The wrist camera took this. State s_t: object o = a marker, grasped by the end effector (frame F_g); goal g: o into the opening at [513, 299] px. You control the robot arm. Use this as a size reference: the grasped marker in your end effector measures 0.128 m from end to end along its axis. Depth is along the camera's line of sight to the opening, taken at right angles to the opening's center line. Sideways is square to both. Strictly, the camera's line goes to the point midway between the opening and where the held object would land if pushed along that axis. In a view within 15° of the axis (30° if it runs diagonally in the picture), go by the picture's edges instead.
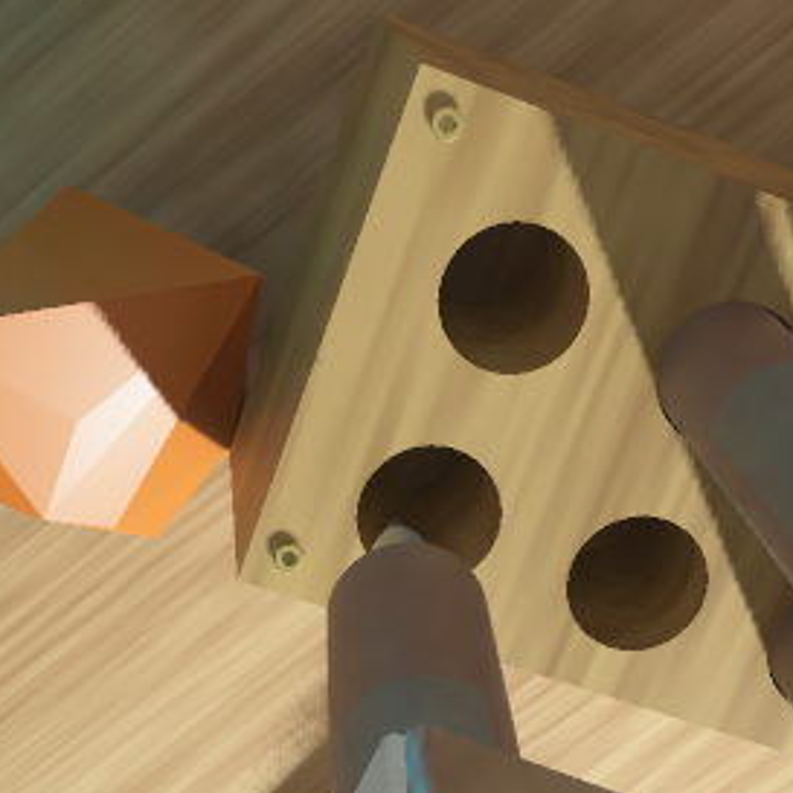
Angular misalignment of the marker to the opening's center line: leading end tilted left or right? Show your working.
Leading end at (395, 525)
50 mm back along its center line: (414, 678)
If it were straight, that would be at (437, 676)
The difference has a component of 21.5 px left
At about 9.31 px/mm, that's 21.5 / 9.31 = 2.3 mm
Its tail end leans asin(2.3 / 50) = 3° that way, so its leading end points right
So: Right
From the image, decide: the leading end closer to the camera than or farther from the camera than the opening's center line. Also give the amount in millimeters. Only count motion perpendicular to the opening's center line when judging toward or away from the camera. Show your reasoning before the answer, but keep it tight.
Leading end at (395, 525), opening at (513, 299)
Gap along the axis ≈ 12.3 mm
Pushed straight in, it lands at (387, 495)
Its miss has a component of 129.8 px farther from the camera
Scale that way ≈ 7.39 px/mm
Offset = 129.8 / 7.39 = 17.6 mm
So: Farther, 17.6 mm
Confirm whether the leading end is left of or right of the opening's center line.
Left
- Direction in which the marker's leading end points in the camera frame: [-0.02, -0.45, 0.89]
